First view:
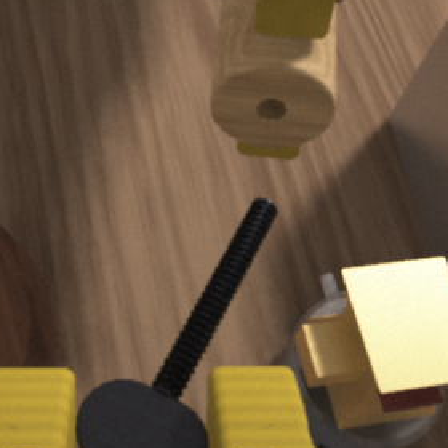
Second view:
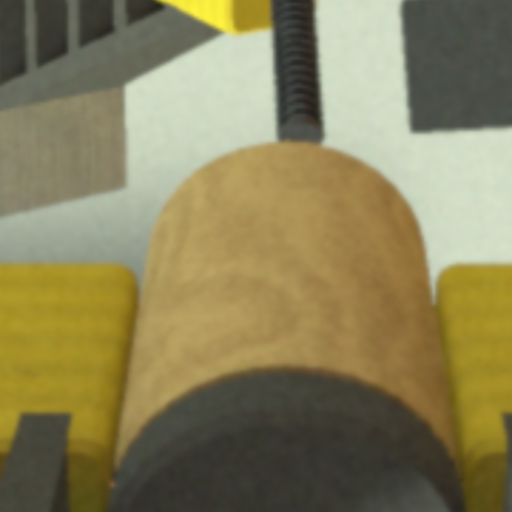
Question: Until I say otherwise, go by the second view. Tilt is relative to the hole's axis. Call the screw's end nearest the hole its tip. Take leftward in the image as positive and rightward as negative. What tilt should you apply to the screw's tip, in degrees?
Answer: 2°
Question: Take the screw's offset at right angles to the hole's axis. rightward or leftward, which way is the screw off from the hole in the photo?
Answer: rightward
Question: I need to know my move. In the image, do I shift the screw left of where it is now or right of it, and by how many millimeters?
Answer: Left of it, 1.1 mm
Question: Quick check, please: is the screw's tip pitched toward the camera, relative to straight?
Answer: No
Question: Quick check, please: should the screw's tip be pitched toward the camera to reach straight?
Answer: Yes
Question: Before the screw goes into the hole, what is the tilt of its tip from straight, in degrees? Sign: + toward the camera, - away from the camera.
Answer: -20°
